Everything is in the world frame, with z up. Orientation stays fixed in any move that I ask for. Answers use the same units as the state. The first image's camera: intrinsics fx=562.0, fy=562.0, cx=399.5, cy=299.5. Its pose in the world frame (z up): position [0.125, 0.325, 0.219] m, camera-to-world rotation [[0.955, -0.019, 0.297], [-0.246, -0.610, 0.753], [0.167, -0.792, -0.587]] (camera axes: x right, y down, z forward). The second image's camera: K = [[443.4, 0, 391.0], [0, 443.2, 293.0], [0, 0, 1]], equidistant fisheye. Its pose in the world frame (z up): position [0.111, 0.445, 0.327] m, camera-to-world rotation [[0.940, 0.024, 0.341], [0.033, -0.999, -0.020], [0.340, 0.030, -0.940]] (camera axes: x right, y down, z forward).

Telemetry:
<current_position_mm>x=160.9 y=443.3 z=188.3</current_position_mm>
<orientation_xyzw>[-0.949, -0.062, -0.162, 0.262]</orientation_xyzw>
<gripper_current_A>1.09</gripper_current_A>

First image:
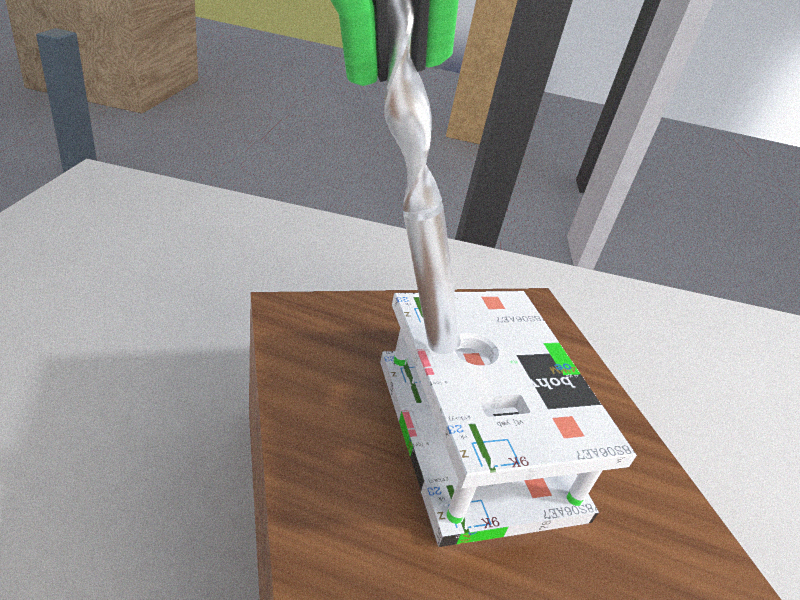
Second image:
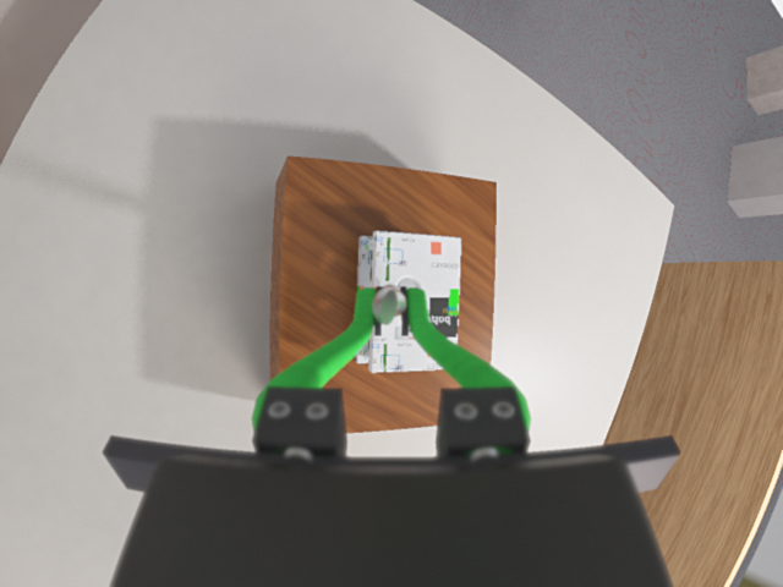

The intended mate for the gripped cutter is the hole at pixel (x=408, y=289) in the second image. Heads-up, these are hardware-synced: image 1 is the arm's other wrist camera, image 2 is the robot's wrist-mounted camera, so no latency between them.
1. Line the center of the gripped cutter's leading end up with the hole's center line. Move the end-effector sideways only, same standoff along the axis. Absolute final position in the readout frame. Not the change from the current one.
x=172.8 y=445.0 z=188.3
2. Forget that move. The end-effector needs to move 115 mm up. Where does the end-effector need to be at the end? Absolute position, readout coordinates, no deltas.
x=160.9 y=443.3 z=303.3
